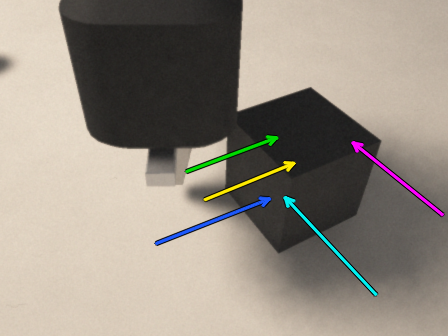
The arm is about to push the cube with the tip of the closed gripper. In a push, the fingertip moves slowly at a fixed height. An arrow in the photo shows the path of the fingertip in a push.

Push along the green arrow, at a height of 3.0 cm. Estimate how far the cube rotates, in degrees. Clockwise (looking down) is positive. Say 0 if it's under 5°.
32
